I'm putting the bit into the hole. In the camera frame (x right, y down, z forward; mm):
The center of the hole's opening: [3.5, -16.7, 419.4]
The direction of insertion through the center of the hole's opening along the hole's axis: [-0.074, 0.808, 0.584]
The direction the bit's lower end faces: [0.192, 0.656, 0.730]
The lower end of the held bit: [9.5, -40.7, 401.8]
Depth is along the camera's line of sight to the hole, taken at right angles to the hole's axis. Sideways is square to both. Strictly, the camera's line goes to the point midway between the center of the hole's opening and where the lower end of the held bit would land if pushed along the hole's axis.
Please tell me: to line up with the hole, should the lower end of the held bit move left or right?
Left
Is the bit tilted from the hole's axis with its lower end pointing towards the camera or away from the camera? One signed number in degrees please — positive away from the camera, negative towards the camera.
13
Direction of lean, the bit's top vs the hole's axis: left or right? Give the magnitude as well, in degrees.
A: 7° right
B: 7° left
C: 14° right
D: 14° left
D
